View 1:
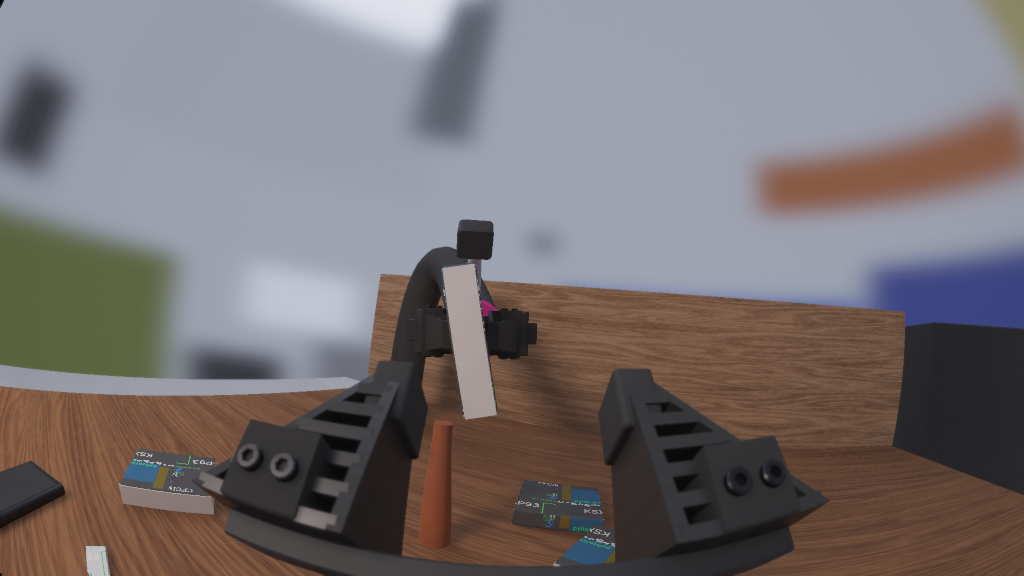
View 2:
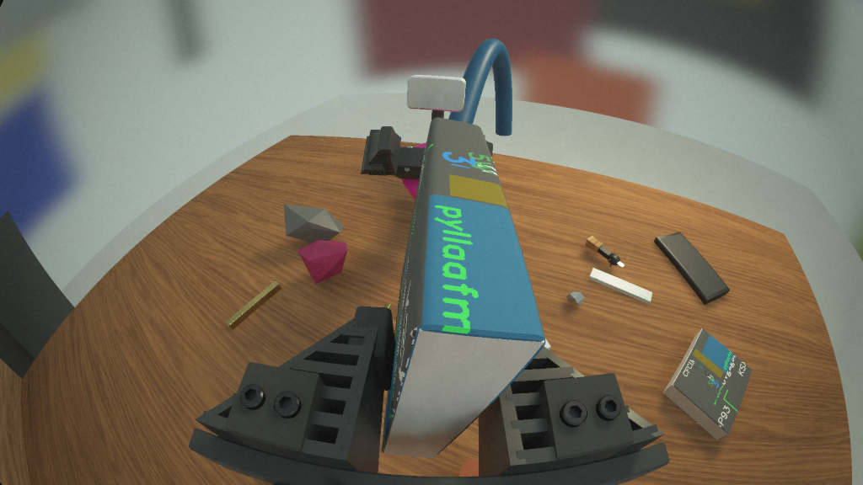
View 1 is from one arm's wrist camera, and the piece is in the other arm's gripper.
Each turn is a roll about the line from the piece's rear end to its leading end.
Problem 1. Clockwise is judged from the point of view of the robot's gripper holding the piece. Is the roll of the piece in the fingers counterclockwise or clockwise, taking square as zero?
clockwise

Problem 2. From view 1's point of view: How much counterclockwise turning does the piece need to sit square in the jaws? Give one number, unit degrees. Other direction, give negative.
-10

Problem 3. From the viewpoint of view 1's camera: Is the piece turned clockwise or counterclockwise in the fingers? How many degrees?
10 degrees counterclockwise
